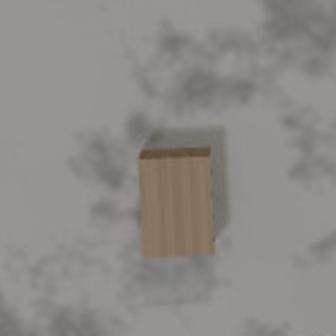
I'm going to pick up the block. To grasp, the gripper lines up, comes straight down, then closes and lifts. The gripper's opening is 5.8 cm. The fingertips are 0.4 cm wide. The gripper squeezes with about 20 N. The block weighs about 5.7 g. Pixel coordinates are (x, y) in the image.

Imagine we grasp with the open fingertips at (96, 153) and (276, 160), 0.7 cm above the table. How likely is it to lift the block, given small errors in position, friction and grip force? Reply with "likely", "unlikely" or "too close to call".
too close to call
